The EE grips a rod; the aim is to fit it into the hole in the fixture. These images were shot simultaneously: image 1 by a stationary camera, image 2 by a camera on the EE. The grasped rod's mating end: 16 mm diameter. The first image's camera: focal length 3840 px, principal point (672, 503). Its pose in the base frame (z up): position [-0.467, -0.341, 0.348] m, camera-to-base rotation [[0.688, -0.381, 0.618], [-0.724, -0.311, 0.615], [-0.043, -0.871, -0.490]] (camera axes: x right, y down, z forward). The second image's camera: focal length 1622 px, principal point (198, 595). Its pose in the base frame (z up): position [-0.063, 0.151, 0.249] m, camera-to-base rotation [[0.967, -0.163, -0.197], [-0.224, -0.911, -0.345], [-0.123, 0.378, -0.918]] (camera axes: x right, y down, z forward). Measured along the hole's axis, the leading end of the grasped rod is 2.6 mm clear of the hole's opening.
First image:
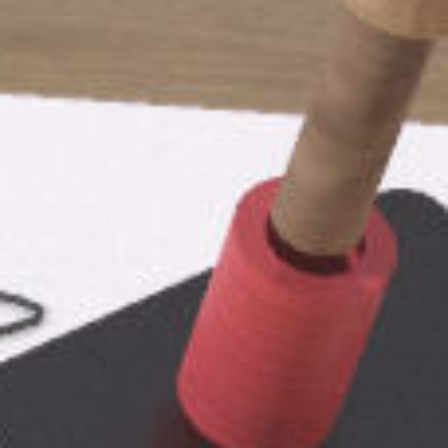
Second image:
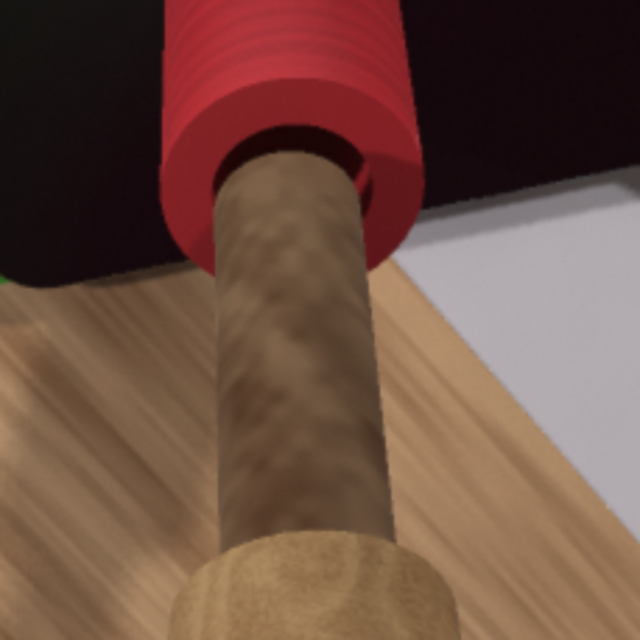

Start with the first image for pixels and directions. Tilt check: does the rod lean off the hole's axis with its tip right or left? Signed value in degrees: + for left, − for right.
0
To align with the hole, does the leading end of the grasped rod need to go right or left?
Right
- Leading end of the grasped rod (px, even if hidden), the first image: (314, 226)
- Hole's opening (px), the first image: (315, 237)
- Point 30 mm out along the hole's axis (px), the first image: (358, 118)
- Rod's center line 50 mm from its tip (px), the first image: (390, 23)
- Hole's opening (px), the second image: (292, 193)
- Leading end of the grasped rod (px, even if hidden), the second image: (286, 205)
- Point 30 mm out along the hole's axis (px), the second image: (303, 378)
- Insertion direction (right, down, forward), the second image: [0.00, -0.77, 0.64]
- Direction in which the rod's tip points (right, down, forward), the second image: [0.00, -0.77, 0.64]
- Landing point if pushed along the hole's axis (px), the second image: (285, 191)
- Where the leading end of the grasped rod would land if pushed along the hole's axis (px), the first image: (310, 236)
